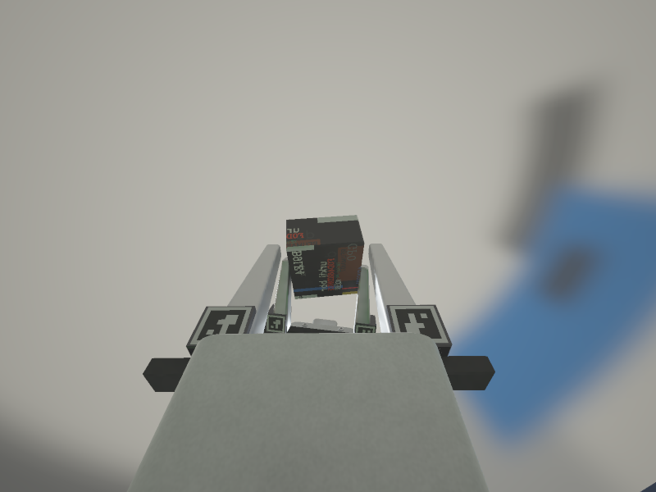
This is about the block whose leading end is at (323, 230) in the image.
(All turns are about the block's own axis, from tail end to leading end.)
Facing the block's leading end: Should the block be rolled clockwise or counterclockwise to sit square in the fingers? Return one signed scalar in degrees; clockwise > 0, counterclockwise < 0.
13.2
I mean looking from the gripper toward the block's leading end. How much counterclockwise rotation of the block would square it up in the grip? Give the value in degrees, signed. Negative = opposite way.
13.2
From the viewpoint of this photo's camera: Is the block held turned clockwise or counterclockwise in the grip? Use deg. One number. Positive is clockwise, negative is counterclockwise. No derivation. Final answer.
-13.2
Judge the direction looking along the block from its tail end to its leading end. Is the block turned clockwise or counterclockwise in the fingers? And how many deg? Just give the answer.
Clockwise, 13.2°
